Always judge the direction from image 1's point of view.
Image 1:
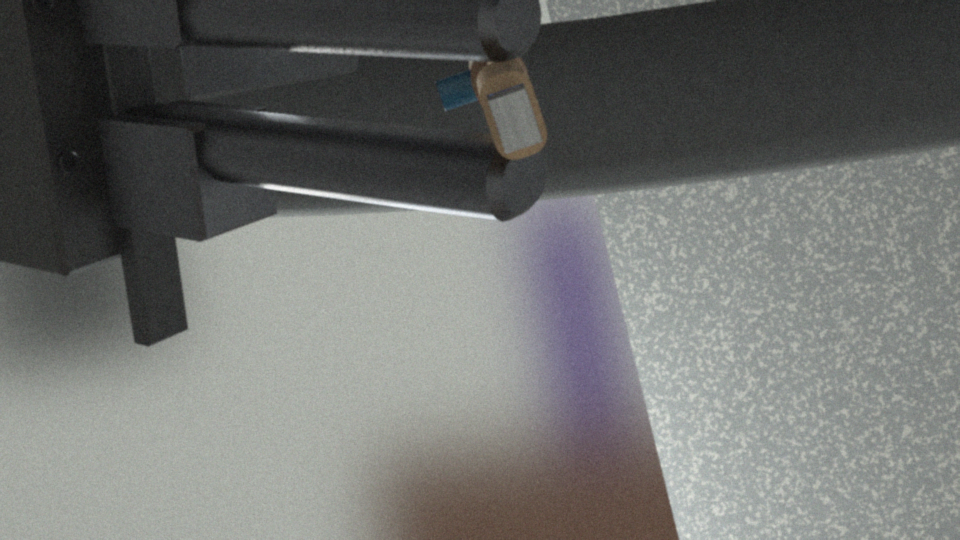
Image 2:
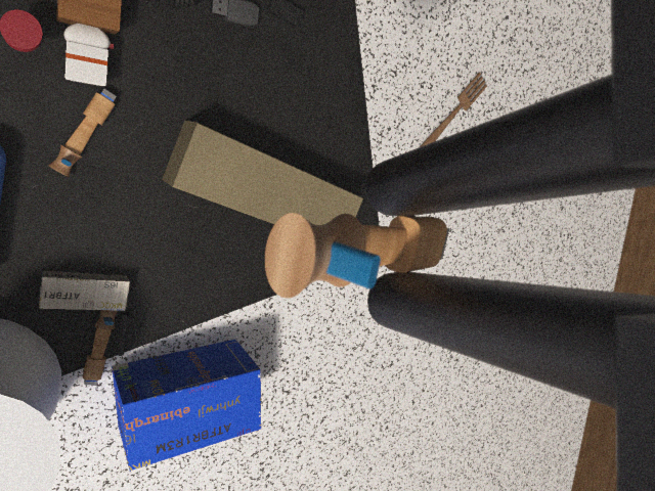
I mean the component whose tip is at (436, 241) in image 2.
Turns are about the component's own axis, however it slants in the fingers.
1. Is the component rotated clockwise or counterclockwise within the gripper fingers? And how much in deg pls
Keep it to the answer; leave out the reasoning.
counterclockwise, 16°
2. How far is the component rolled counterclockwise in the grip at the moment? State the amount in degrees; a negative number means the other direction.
16
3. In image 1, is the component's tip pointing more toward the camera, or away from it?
toward
